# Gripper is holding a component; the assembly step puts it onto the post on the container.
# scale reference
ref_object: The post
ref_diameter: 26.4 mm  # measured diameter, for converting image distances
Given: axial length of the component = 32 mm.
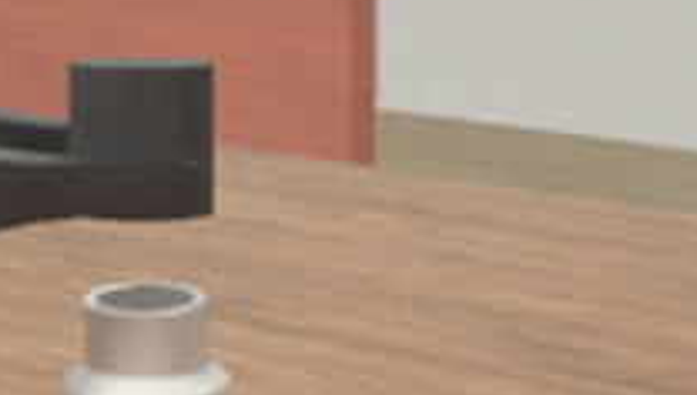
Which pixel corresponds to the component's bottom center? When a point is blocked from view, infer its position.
(142, 212)
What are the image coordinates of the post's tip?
(145, 297)
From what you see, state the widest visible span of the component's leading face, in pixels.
145 px
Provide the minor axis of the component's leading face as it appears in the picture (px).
19 px
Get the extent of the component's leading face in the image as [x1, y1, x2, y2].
[70, 203, 215, 222]
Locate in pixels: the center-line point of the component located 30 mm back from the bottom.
(141, 69)
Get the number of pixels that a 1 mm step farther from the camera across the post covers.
1.2
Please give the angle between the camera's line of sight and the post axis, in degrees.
75°
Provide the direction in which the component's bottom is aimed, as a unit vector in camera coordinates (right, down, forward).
[-0.01, 0.97, 0.24]
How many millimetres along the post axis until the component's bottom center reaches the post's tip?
18.8 mm
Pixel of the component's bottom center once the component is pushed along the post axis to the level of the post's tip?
(144, 299)
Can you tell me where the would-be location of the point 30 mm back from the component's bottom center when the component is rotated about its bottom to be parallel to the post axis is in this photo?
(139, 71)
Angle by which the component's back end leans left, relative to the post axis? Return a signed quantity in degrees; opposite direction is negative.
-1
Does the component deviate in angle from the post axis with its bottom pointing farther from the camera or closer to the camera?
Closer
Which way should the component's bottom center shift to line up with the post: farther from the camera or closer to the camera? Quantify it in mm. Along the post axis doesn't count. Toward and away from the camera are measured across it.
Unclear from this view: somewhere between 6.0 mm closer and 6.0 mm farther. I'd look again from closer, or from another side.
